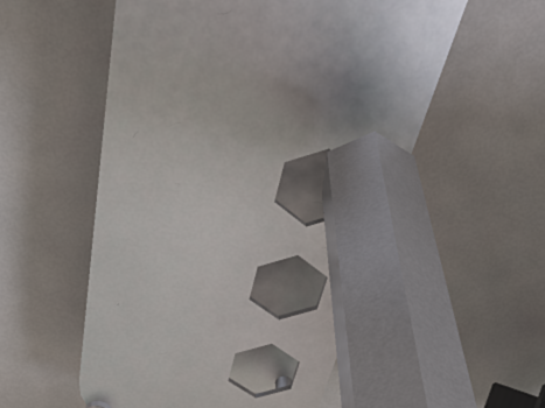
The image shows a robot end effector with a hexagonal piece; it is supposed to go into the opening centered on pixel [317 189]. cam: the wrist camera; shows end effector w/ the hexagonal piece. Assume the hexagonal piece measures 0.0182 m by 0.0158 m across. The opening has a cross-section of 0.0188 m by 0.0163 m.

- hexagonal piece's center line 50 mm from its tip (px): (400, 374)
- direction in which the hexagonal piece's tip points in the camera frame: [-0.01, -0.70, 0.71]
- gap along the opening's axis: 16.9 mm
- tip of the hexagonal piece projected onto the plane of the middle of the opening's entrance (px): (355, 133)
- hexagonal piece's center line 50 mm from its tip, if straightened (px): (418, 357)
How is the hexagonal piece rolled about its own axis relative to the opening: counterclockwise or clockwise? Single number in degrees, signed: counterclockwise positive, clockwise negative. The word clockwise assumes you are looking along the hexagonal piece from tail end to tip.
9
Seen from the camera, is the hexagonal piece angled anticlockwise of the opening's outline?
Yes
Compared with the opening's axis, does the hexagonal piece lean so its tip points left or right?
right
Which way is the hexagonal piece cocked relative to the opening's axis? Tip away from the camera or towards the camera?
towards
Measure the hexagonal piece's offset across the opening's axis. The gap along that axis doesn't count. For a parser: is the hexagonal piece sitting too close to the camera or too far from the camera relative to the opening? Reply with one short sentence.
It is too close to the camera.
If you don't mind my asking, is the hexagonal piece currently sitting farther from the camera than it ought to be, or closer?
closer
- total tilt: 4 degrees
